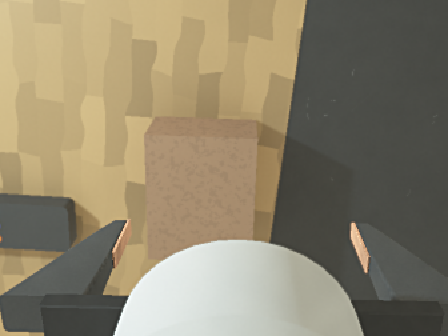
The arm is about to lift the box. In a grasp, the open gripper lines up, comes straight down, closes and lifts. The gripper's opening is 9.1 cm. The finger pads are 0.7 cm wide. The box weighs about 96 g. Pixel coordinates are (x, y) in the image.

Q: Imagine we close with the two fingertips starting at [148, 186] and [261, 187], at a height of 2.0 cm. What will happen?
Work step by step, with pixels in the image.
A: Way in: clear.
The fingers overlap it by 2.7 cm from their tips.
Width at the pads: 8.0 cm
Once gripped, the pads press on it head-on.
Weight: about 96 g
Center of mass: [202, 188], 0.0 cm horizontally from the middle of where it's gripped
The pads can hold that.
Answer: It's held firmly, and lifts cleanly.
